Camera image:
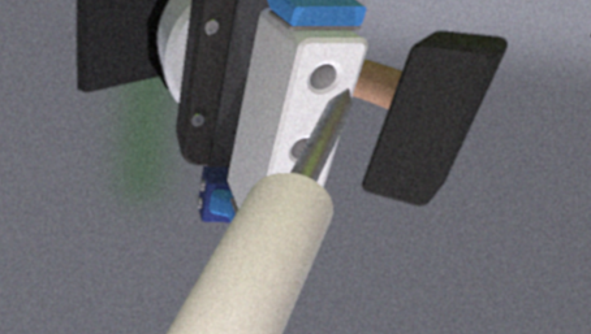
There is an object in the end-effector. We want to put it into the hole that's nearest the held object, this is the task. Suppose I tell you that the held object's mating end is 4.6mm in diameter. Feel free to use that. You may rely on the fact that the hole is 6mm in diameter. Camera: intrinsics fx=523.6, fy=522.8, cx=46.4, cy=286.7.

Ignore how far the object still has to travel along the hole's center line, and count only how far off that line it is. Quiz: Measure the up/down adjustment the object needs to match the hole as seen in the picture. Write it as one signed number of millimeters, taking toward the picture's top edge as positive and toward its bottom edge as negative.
-3 mm

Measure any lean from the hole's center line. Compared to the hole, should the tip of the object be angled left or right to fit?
Left.

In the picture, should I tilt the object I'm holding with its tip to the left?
Yes

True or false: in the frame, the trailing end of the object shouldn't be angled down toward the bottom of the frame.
True

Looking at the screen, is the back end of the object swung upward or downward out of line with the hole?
downward

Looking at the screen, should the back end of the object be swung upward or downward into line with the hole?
upward

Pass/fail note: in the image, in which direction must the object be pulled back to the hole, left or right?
Right

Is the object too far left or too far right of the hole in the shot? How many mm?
Left, 3 mm

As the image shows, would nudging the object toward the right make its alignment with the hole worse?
No
